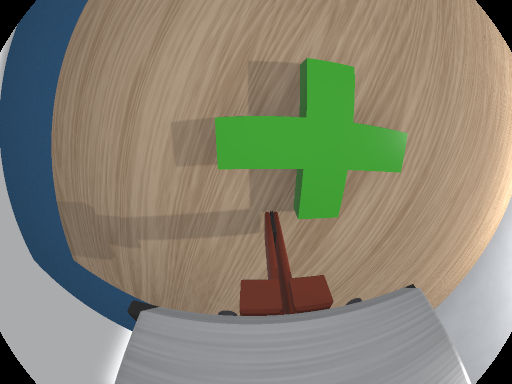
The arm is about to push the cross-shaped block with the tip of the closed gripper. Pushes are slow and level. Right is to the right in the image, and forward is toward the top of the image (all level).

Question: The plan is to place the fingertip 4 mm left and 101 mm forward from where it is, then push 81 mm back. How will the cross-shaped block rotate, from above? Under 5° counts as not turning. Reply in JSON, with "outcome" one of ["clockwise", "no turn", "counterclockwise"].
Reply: {"outcome": "counterclockwise"}
